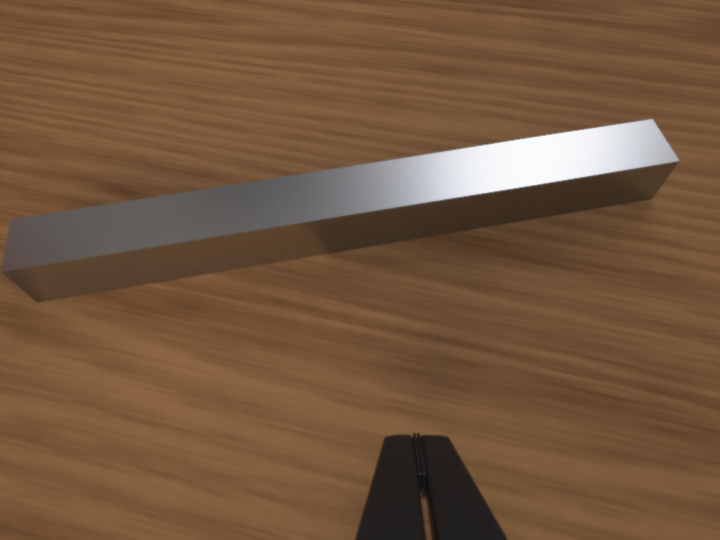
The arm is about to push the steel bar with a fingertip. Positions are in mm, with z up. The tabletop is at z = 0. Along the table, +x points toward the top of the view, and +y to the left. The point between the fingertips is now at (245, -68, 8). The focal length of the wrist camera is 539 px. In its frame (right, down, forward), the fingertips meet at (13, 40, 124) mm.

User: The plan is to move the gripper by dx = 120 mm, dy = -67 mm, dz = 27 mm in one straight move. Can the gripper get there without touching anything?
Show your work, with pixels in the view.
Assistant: Path of the gripper's tip: (416, 443) to (625, 9)
Height above the table: 8 mm to 35 mm
Nothing is in the way.
Answer: Yes.

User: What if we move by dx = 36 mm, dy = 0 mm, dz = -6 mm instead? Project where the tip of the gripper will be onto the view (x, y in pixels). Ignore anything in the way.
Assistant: (407, 314)

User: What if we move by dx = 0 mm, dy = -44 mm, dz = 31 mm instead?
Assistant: (672, 401)
